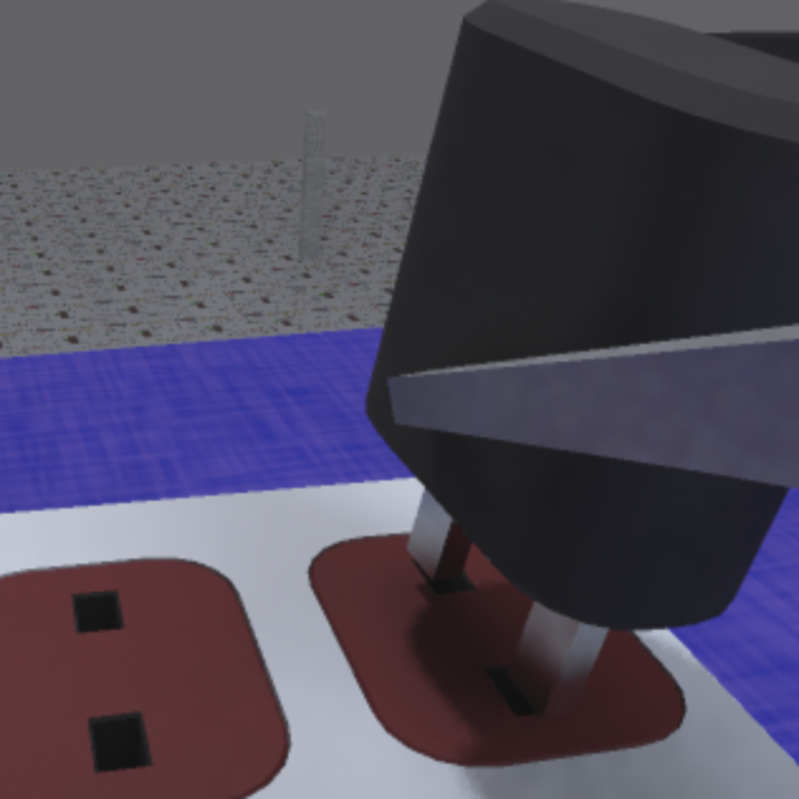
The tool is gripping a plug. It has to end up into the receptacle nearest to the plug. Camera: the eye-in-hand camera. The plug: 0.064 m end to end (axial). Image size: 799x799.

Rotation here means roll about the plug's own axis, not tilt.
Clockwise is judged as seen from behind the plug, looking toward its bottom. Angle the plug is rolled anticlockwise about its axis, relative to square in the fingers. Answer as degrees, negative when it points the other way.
5
